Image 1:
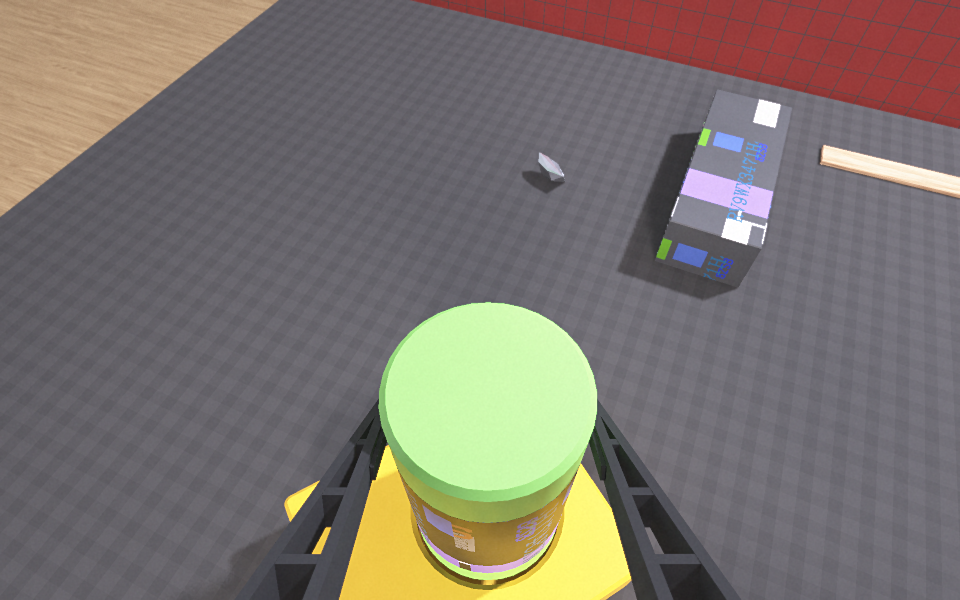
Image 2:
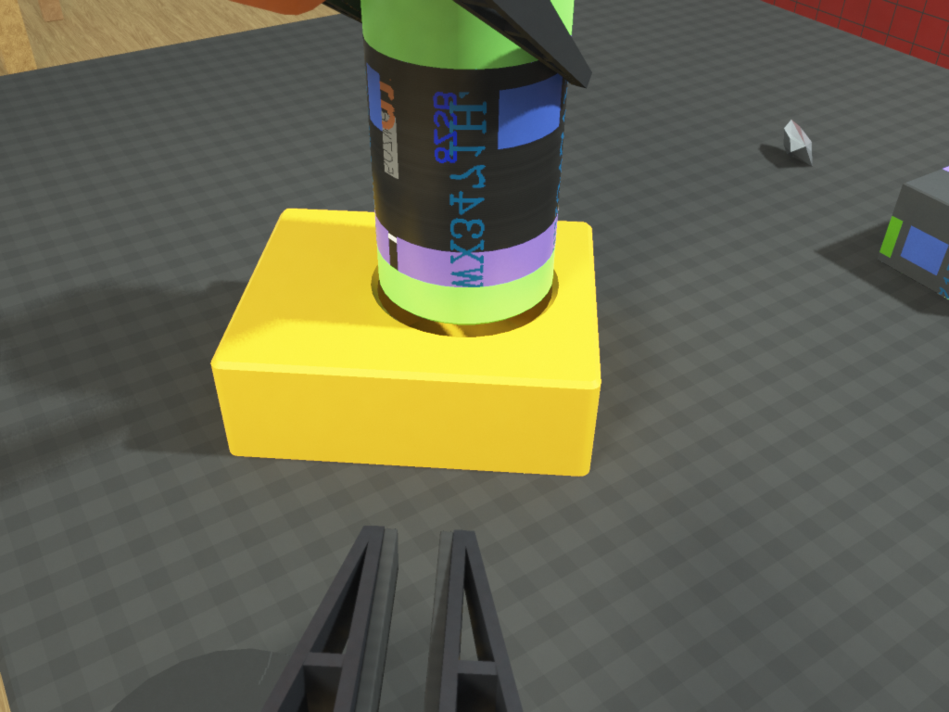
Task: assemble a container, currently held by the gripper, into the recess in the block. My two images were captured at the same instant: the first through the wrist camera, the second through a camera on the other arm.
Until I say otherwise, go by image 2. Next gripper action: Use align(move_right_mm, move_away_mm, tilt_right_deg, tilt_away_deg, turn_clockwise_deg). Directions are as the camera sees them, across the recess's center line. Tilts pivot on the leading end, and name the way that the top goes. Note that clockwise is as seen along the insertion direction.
align(-0.3, -0.2, 0, 0, 0)
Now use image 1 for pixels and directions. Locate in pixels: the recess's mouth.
[487, 504]
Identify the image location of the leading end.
[487, 503]
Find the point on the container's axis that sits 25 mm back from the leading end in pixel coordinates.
[487, 482]
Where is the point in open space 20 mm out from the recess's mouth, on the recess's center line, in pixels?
[487, 489]
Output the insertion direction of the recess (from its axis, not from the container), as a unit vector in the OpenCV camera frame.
[0.00, 0.58, 0.81]
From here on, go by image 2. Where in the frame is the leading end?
[466, 277]
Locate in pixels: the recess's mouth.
[465, 280]
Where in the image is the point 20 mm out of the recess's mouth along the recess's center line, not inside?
[465, 227]
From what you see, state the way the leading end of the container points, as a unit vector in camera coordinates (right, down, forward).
[-0.01, 0.78, 0.62]
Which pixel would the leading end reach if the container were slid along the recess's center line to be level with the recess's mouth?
[466, 280]
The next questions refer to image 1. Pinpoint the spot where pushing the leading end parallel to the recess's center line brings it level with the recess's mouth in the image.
[487, 504]
